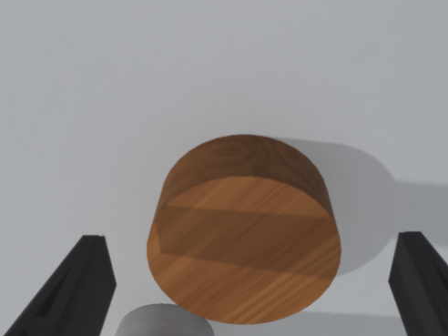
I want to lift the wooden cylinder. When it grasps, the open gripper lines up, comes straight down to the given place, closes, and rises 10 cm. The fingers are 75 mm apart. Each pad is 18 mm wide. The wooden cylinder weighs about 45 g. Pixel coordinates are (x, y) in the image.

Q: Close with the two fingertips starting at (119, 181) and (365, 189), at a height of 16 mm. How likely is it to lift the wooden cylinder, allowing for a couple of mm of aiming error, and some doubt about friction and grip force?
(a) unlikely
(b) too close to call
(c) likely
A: b
